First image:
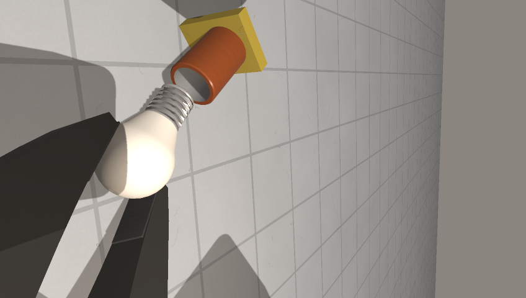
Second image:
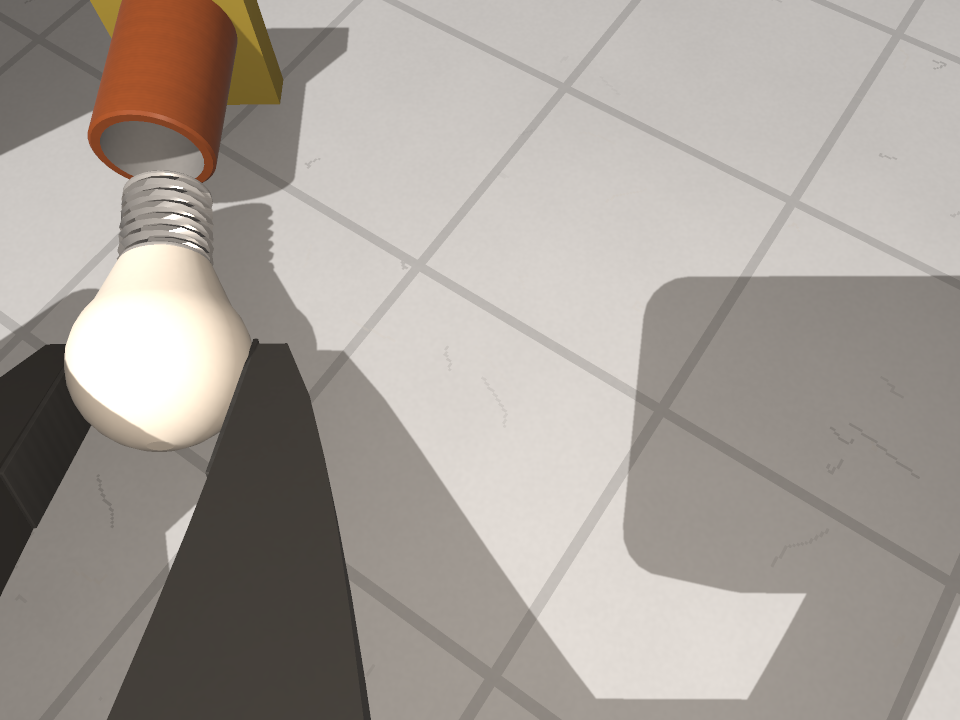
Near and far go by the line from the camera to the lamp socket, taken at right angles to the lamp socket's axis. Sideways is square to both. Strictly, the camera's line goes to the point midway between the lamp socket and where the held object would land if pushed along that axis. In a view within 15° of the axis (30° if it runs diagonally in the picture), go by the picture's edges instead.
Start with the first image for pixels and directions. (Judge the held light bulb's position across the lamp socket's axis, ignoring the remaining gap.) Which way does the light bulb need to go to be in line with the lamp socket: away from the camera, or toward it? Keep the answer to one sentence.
It needs to go toward the camera.
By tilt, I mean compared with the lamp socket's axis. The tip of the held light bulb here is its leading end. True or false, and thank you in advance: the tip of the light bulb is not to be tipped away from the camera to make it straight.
False
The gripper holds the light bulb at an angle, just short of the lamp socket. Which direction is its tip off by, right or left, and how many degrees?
Left, 7 degrees
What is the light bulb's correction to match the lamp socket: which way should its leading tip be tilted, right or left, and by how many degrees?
Right, 7 degrees
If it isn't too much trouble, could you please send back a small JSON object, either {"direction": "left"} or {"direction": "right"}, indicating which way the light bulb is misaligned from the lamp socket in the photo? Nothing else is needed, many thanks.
{"direction": "left"}
